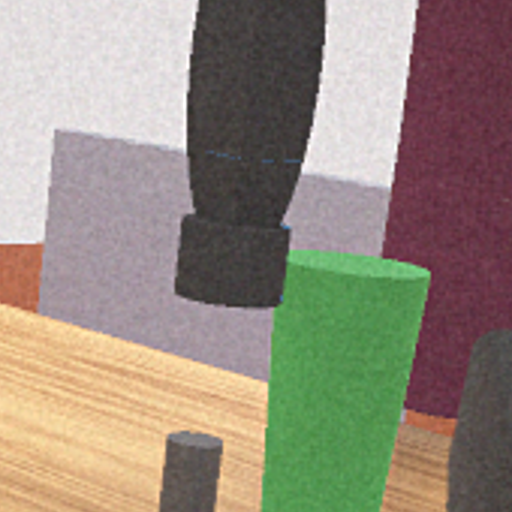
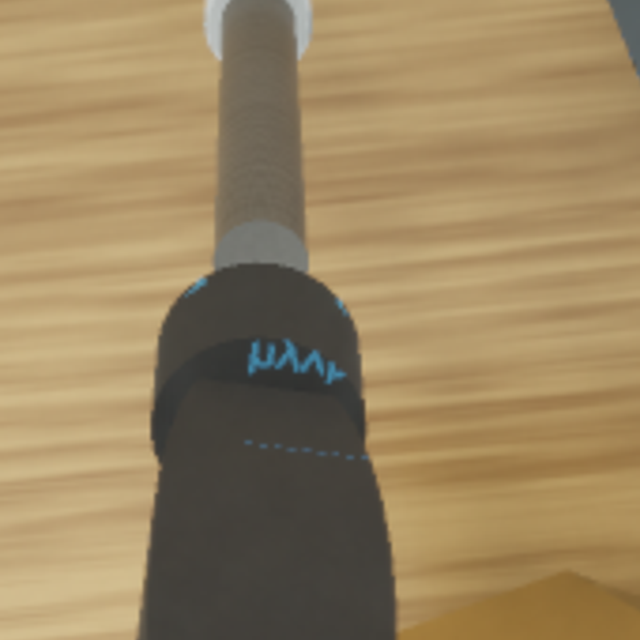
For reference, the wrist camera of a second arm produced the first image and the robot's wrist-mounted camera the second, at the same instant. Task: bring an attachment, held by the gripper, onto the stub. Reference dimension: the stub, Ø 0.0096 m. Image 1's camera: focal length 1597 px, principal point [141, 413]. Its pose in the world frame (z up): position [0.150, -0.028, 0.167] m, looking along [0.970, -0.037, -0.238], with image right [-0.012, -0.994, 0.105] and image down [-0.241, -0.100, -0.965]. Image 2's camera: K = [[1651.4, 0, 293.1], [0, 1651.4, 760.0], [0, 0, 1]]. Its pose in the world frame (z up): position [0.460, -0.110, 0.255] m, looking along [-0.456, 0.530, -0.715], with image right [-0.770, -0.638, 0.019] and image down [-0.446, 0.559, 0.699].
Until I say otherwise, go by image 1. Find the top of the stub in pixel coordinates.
[195, 439]
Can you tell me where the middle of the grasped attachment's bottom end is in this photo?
[227, 297]
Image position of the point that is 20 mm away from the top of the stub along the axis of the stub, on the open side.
[208, 322]
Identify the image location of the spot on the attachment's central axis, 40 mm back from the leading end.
[256, 51]
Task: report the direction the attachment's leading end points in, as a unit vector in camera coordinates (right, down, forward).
[-0.10, 0.97, 0.24]
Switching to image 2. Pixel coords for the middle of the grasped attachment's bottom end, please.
[258, 354]
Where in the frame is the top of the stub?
[260, 265]
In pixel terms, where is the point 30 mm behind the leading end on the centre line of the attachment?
[258, 561]
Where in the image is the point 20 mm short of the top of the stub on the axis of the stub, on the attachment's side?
[261, 370]
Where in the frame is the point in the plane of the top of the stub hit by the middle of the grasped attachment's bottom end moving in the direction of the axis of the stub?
[257, 228]
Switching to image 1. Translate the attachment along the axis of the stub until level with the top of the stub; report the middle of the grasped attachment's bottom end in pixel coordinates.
[211, 436]
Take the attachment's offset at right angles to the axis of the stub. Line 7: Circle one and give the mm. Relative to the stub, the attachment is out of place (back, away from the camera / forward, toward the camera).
Back, away from the camera, 2.9 mm
